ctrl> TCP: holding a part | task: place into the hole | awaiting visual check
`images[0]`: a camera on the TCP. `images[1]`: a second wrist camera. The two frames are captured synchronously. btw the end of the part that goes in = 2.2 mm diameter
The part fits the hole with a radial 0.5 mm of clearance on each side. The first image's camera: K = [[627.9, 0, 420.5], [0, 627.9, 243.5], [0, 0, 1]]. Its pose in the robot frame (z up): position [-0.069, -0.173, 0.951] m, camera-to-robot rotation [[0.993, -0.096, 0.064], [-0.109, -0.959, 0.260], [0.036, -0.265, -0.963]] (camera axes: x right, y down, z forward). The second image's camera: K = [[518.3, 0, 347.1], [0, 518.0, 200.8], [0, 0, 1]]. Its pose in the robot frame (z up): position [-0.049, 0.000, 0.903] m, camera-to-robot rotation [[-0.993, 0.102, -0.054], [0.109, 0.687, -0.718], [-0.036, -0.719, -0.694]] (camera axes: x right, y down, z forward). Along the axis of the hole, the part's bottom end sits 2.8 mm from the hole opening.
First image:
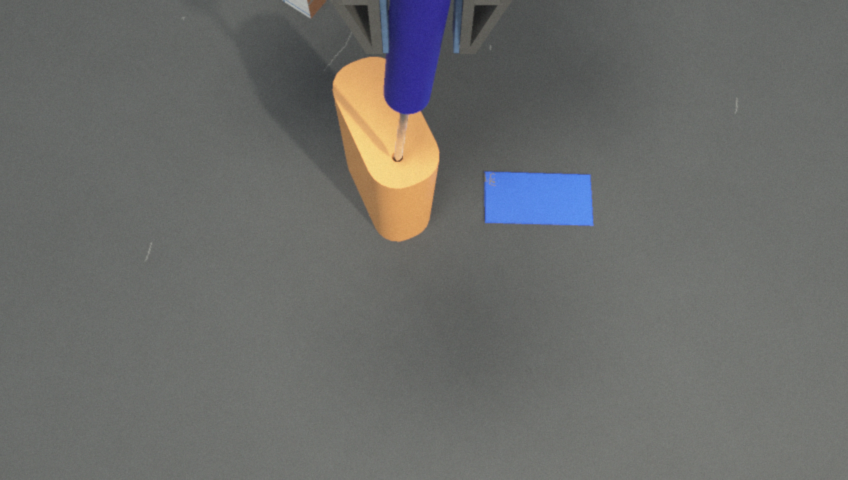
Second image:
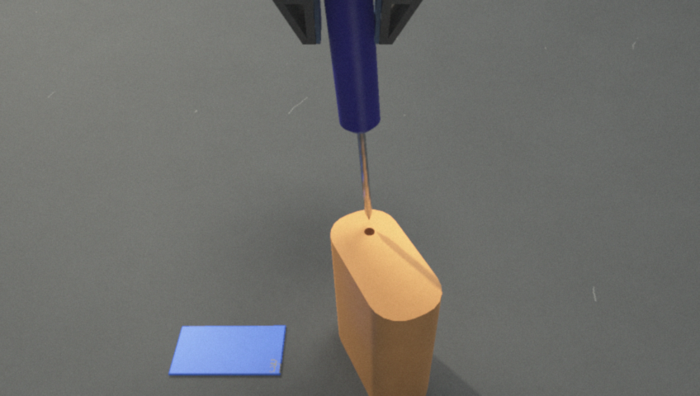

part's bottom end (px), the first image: [397, 160]
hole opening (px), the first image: [397, 156]
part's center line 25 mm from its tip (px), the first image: [403, 117]
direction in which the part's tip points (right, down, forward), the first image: [-0.09, 0.28, 0.96]
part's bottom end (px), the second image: [369, 219]
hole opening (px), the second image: [369, 231]
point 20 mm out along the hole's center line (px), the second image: [369, 181]
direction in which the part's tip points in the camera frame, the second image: [0.09, 0.71, 0.70]
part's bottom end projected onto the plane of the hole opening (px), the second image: [369, 226]
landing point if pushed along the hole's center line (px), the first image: [397, 164]
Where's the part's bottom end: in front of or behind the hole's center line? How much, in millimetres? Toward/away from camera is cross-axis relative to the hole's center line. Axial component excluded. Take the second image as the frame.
2 mm behind
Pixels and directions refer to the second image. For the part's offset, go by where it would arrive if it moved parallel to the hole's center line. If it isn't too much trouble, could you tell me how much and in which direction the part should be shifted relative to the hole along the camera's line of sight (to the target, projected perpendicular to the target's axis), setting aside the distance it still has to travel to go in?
2 mm toward the camera
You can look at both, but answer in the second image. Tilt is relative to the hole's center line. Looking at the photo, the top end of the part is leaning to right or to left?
left
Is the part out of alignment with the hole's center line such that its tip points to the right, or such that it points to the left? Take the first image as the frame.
left
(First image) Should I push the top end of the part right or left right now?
Left
